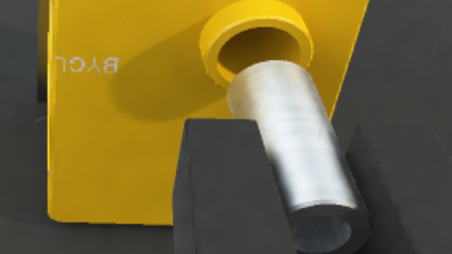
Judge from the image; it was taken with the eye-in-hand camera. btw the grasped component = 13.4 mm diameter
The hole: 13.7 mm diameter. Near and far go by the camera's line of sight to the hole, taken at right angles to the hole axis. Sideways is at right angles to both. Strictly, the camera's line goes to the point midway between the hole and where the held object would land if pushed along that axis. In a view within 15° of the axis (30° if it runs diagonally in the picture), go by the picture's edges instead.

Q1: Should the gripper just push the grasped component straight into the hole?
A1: Yes. It's lined up and straight, so slide it straight in.
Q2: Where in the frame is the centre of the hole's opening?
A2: (258, 58)
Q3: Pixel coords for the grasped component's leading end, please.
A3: (270, 91)
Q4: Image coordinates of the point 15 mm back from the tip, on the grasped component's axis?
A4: (296, 168)
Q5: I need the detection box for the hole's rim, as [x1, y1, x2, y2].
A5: [216, 27, 300, 87]
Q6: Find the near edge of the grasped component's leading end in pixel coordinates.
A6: (260, 62)
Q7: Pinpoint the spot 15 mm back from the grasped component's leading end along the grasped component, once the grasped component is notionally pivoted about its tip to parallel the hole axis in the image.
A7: (296, 168)
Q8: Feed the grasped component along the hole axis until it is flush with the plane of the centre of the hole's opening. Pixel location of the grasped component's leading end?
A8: (258, 58)
